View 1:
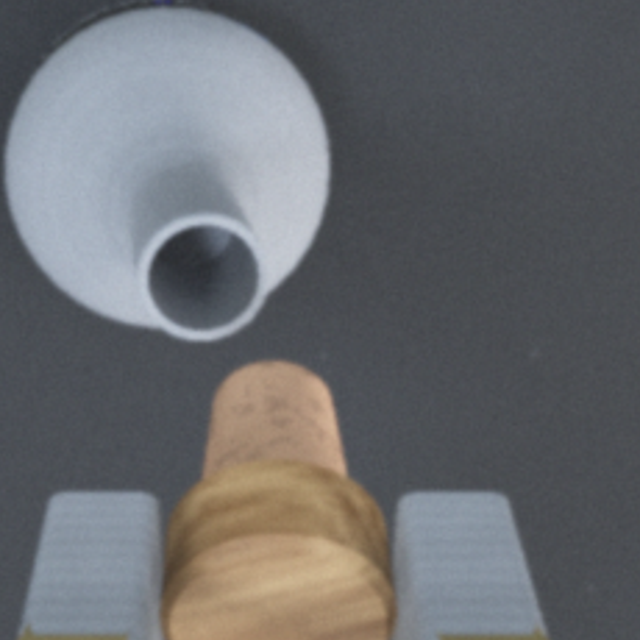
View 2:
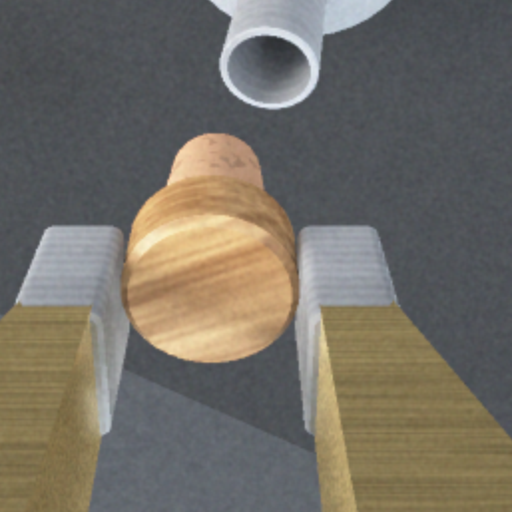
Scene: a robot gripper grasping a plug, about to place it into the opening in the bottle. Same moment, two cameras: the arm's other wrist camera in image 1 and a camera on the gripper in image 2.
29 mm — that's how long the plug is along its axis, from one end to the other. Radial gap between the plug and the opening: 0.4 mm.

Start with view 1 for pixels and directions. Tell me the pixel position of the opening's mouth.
(203, 278)

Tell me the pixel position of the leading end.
(272, 408)

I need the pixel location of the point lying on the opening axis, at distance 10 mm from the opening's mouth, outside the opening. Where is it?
(211, 303)

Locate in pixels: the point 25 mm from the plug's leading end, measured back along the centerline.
(277, 591)

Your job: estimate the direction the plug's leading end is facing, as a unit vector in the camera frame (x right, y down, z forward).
[0.00, -0.50, 0.87]

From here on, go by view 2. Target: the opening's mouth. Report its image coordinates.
(268, 70)

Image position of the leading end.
(216, 172)

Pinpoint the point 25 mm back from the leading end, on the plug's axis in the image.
(211, 275)

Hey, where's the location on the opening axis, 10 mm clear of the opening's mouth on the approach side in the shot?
(262, 103)

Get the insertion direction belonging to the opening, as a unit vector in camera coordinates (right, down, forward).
[0.14, -0.59, 0.80]

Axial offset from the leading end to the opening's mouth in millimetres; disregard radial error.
32.6 mm

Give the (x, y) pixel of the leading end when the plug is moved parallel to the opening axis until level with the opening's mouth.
(246, 50)

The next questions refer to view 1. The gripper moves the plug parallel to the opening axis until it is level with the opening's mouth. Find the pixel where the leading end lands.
(234, 305)

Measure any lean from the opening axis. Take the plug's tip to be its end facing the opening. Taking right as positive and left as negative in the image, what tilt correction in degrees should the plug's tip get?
-12°

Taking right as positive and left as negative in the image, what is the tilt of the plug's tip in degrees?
12°

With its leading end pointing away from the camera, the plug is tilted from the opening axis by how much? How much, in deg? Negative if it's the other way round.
-11

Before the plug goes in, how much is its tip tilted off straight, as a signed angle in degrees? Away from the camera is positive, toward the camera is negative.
-11°

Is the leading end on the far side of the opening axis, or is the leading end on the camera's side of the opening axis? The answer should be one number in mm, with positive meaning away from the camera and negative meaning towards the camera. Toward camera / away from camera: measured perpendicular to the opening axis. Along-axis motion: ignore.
5.2

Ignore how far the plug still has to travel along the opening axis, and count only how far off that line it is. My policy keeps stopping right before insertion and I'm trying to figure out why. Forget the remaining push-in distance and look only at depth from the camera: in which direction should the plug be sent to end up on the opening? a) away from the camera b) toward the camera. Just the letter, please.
b

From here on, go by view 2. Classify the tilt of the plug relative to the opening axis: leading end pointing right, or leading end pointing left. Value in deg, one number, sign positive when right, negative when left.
-6

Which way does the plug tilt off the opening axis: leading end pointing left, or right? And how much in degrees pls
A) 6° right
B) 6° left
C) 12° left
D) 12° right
B
